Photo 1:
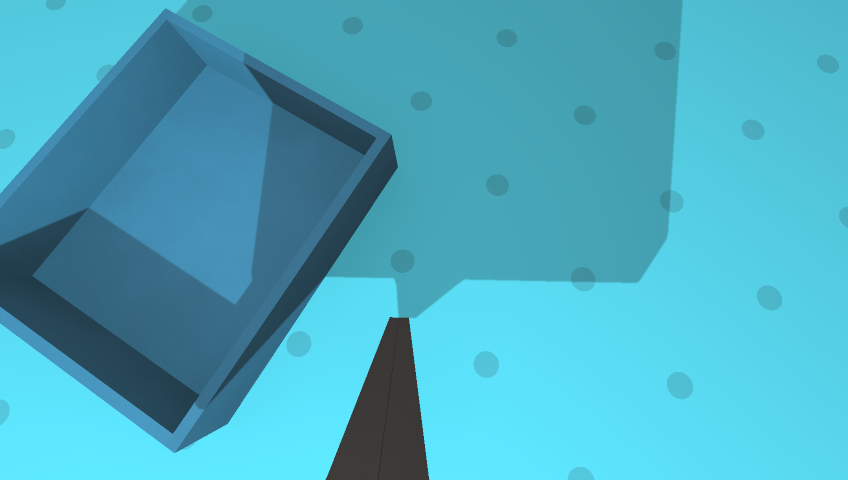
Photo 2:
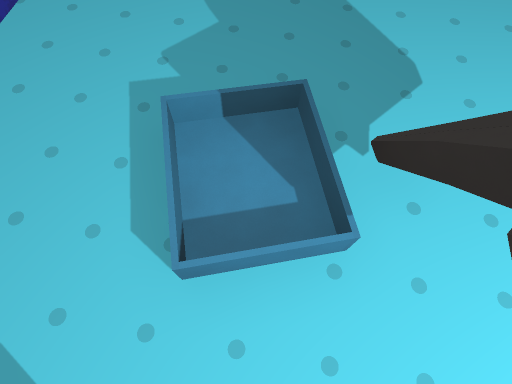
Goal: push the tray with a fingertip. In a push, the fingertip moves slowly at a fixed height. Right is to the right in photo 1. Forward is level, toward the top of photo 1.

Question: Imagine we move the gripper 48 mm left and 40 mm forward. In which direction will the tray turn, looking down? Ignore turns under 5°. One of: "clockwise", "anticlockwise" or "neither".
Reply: anticlockwise

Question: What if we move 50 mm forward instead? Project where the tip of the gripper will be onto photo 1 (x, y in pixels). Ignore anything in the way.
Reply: (402, 205)

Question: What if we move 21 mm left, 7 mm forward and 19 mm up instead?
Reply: (332, 311)
